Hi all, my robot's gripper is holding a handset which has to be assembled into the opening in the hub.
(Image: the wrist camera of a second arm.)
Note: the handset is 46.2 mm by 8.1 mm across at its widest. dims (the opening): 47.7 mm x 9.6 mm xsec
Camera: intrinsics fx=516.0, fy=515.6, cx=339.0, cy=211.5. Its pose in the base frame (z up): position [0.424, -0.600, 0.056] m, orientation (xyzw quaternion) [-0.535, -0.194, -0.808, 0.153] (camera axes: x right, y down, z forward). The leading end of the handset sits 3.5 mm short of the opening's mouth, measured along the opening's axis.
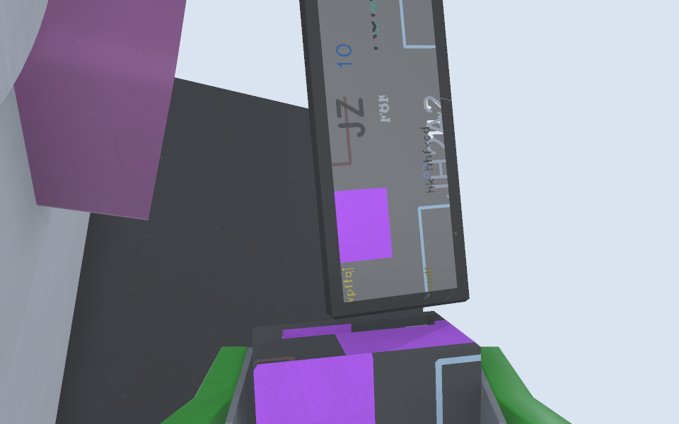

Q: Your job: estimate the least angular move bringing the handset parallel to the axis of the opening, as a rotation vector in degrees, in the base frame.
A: [0, 2, 6]

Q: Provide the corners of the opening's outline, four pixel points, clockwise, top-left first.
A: (282, 328), (427, 315), (437, 323), (284, 338)

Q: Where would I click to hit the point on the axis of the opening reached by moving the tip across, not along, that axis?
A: (359, 315)

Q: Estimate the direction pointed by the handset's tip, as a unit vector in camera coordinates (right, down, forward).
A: [0.09, 1.00, -0.01]

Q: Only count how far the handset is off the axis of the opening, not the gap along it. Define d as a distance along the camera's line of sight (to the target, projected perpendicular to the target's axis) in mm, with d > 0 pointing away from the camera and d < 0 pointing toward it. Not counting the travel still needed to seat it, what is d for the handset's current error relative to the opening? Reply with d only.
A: 6.0

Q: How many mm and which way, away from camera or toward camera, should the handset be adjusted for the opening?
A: 6.0 mm toward the camera.

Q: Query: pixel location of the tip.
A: (398, 308)

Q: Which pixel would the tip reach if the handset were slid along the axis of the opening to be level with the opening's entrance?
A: (399, 319)

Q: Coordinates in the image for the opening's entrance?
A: (359, 326)

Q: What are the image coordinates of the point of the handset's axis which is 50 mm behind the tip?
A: (385, 154)

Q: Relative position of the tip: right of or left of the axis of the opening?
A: Right

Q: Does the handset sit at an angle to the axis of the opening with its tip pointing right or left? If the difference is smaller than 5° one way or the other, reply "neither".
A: neither

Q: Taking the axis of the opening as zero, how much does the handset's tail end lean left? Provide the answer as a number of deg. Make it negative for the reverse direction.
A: 3

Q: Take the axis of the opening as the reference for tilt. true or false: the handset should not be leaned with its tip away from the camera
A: false

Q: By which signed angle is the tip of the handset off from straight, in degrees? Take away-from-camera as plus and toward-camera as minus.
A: -5°

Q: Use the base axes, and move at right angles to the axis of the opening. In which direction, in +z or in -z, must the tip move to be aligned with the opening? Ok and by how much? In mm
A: -z, 13.7 mm

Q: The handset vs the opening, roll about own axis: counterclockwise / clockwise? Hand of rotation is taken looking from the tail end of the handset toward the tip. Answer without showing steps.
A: Counterclockwise

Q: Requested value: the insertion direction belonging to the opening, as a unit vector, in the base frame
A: [0.51, -0.83, 0.22]
